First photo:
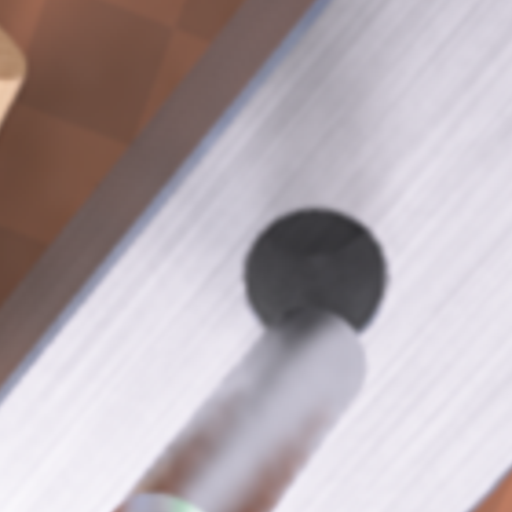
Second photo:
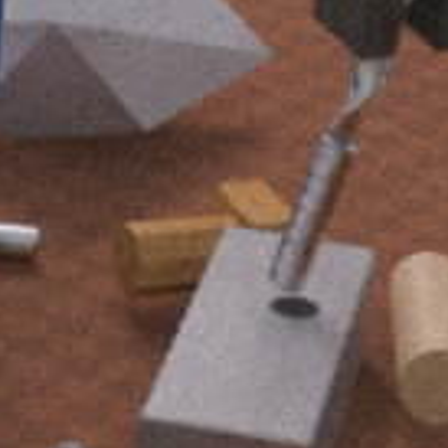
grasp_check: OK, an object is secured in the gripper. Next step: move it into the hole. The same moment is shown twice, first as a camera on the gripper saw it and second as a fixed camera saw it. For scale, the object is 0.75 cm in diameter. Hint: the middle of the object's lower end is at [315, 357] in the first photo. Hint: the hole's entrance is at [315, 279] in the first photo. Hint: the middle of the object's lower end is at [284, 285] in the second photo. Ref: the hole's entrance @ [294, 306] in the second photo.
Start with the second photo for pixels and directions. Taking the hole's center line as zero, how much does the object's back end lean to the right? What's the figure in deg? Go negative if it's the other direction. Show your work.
Leading end at [284, 285]
30 mm back along its center line: [340, 141]
If it were straight, that would be at [301, 139]
The difference has a component of 39.7 px to the right
At about 5.27 px/mm, that's 39.7 / 5.27 = 7.5 mm
Its back end leans asin(7.5 / 30) = 14° that way, so its leading end points to the left
Answer: 14
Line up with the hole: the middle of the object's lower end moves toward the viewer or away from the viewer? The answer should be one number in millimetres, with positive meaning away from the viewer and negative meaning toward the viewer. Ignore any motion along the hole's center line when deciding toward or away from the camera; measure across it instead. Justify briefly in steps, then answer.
The second photo: leading end at [284, 285], hole at [294, 306]
The first photo: leading end at [315, 357], hole at [315, 279]
Let g be the gap along the axis, d the offset away from the second photo's camera, and s the offset to the right in the second photo
s ≈ -2.4 mm
In the second photo it looks 3.7 mm out along the axis: 0.91 g + 0.42 d = 3.7
In the first photo it looks 5.0 mm out along the axis: 0.36 g + 0.77 d - 0.53 s = 5.0
Solving: g = 2.3 mm, d = 3.7 mm
Answer: -3.7
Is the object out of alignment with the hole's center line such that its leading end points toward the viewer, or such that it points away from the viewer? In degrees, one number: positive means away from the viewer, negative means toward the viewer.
-10
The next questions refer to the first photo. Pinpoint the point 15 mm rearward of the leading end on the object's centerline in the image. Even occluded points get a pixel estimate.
[243, 449]
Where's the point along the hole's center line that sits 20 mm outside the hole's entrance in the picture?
[317, 405]
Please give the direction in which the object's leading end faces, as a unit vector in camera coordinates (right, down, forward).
[0.30, -0.51, 0.80]
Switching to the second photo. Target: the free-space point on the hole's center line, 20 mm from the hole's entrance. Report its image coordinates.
[306, 209]
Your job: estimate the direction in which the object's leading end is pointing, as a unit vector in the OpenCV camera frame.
[-0.36, 0.93, 0.08]
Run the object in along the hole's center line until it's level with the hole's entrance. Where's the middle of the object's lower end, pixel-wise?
[282, 297]
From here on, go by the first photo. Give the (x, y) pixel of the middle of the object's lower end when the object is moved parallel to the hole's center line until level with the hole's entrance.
[315, 342]
